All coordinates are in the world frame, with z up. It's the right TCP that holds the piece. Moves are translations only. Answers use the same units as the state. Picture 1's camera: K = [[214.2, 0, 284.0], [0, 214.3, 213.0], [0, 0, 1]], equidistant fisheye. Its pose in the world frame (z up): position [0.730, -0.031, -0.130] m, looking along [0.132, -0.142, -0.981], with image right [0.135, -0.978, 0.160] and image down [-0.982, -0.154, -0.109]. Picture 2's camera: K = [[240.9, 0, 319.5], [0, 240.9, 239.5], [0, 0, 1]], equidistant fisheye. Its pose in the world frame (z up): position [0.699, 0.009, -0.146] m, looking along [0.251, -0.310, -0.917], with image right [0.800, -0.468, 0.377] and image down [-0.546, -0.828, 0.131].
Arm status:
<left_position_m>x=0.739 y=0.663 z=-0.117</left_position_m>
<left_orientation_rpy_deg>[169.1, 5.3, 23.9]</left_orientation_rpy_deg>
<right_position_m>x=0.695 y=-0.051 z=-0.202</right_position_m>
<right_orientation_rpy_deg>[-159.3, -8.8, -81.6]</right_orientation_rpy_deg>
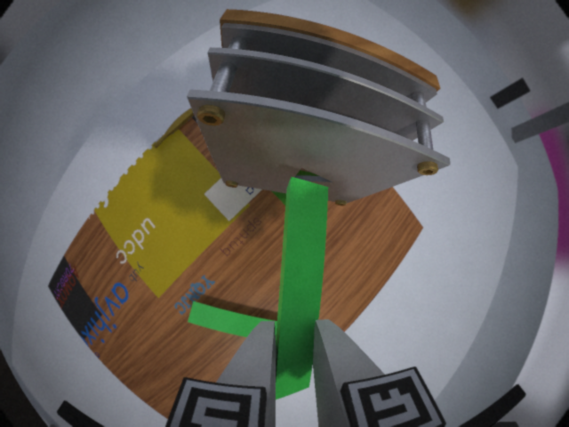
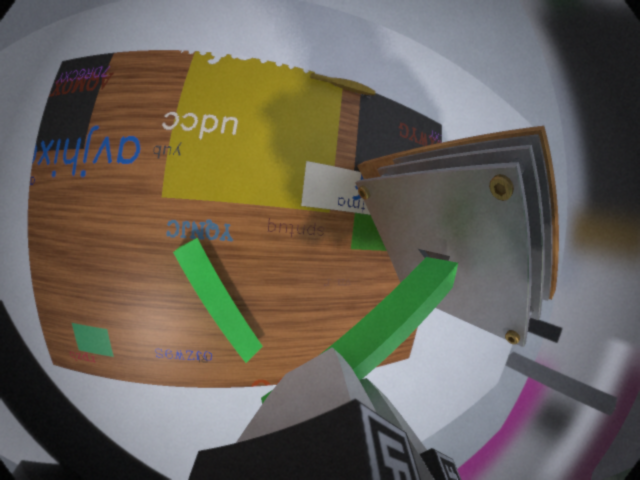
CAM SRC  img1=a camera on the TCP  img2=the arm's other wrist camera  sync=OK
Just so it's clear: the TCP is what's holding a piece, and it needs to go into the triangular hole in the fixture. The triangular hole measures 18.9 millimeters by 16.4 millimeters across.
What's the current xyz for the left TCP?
x=0.739 y=0.663 z=-0.117
